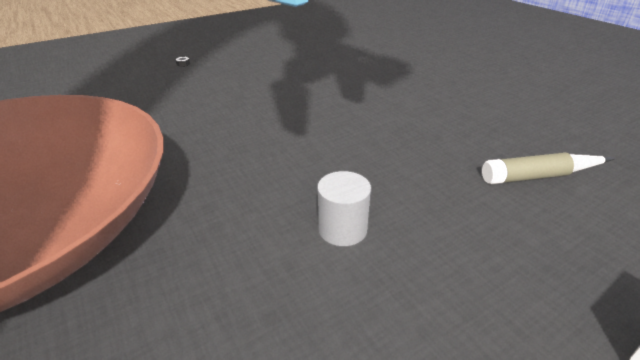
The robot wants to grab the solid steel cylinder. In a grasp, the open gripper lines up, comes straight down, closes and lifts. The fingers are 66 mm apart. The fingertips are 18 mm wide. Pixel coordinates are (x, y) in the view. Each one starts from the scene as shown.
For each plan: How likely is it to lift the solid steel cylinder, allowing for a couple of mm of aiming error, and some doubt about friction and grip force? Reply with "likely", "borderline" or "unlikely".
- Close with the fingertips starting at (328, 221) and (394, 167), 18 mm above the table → borderline
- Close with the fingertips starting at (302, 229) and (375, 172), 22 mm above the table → likely
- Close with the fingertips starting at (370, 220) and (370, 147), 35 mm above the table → unlikely
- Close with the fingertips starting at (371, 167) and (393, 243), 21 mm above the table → unlikely
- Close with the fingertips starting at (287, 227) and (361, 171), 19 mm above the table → likely
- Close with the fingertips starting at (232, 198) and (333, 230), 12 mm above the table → unlikely
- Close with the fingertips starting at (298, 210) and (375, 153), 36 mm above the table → unlikely
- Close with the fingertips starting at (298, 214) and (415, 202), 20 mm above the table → likely
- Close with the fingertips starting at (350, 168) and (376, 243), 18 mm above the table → likely
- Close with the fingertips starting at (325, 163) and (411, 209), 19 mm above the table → unlikely
